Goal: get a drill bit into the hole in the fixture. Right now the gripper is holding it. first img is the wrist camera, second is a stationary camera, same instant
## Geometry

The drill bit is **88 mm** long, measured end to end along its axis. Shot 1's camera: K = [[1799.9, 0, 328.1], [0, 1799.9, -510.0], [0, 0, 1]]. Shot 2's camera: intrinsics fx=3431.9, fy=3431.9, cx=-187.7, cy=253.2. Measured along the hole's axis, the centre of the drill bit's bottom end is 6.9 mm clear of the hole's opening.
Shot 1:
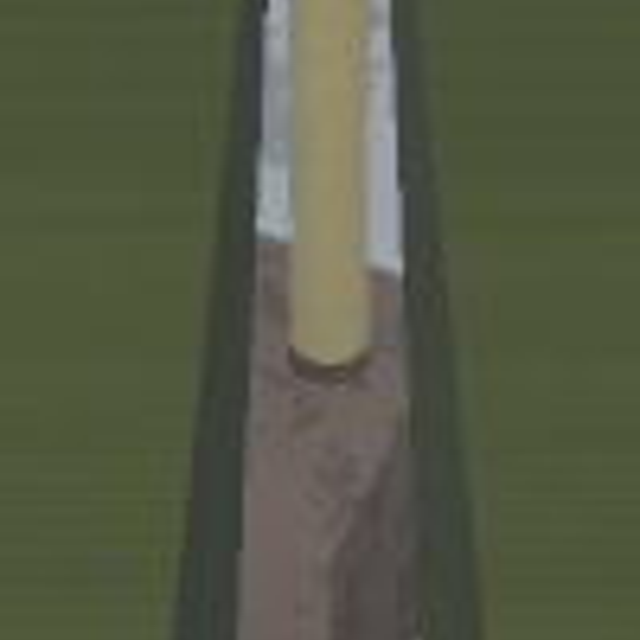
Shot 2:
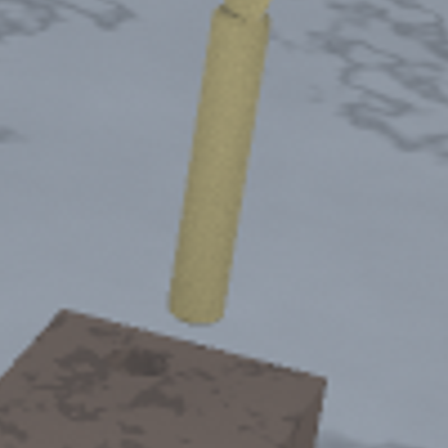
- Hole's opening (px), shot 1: (328, 355)
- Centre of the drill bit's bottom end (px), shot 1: (328, 341)
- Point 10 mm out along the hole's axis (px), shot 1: (328, 266)
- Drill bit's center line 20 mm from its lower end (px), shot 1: (328, 152)
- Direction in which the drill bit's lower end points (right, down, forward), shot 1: [0.00, 0.96, 0.28]
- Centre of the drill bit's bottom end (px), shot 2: (194, 315)
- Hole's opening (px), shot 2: (137, 362)
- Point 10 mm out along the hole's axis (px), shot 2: (148, 288)
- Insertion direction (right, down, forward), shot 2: [-0.10, 0.90, 0.42]
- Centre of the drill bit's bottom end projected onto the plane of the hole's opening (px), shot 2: (186, 366)
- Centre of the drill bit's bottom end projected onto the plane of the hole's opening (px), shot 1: (328, 403)

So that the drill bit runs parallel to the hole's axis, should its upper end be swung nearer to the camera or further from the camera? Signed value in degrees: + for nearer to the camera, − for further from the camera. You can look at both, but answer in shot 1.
0.0

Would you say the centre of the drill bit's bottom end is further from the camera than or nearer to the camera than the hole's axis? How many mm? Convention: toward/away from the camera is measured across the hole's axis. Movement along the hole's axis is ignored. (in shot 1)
Nearer, 6.0 mm

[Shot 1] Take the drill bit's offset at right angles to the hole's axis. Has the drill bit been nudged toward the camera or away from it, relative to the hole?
Toward it

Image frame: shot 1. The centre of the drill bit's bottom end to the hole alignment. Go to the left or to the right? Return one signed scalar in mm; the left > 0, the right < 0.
0.0
